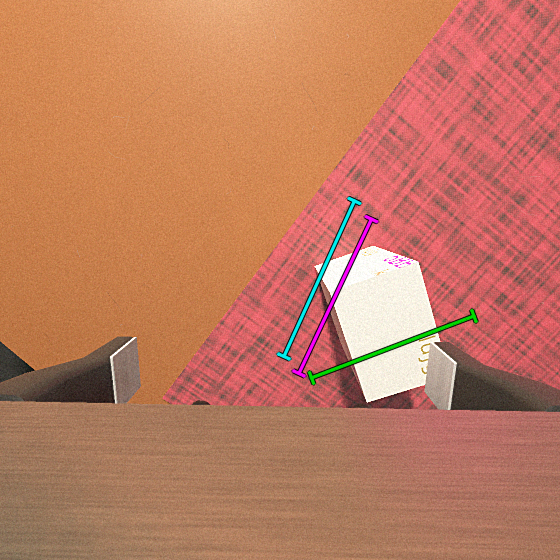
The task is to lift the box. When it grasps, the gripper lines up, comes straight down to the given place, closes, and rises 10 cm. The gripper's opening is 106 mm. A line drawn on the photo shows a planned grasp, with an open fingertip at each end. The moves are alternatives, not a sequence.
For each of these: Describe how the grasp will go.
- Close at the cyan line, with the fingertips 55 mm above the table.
A finger catches its edge, and pushes it aside.
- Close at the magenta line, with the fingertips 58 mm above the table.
It slips out as the fingers close.
